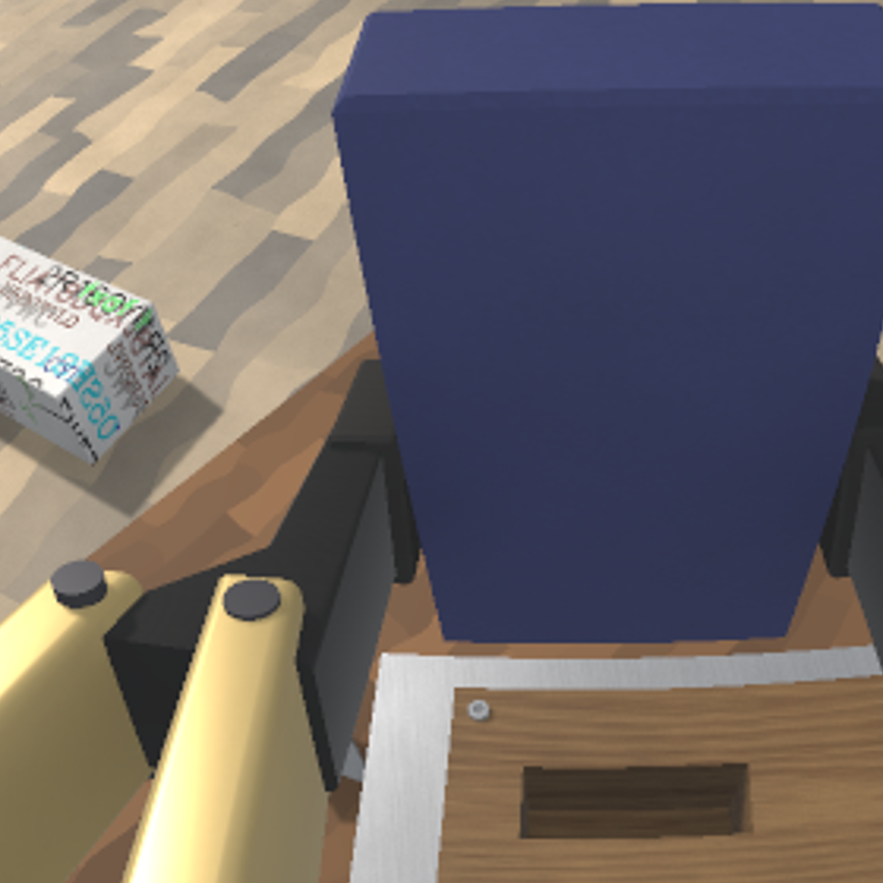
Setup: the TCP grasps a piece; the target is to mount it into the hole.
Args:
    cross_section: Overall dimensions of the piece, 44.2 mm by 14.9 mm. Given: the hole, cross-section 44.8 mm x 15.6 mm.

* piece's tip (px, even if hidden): (614,597)
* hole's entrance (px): (636,802)
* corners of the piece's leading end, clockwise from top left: (460,556), (767,552), (777,634), (452,638)
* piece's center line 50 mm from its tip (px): (626,343)
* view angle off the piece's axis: 29°
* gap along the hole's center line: 78.0 mm
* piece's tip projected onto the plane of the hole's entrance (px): (601,781)
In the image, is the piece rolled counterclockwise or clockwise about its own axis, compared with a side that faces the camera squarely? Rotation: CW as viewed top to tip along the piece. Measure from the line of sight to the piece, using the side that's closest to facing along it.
counterclockwise
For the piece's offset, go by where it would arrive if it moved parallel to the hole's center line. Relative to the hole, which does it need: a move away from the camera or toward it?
toward
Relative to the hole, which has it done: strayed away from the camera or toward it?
away
